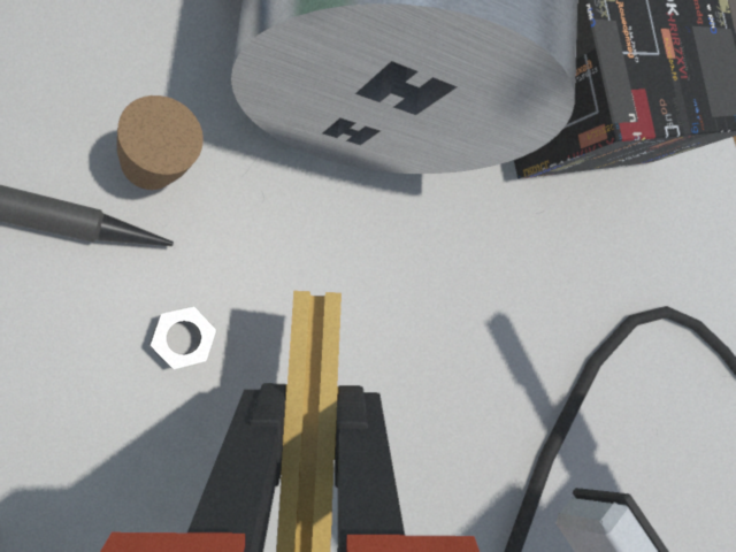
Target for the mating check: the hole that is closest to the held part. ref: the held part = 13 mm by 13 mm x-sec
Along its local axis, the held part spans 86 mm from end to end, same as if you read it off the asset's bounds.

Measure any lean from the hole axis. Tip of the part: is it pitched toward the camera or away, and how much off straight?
Away, 6.1°

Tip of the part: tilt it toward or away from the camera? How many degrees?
Toward, 6.1°

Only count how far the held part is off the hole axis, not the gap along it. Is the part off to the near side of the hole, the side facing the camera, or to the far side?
near

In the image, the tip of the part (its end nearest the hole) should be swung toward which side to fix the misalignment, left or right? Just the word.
right

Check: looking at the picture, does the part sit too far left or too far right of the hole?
Too far left

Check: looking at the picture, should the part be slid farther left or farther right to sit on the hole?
Farther right

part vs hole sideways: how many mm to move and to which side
4.4 mm, right
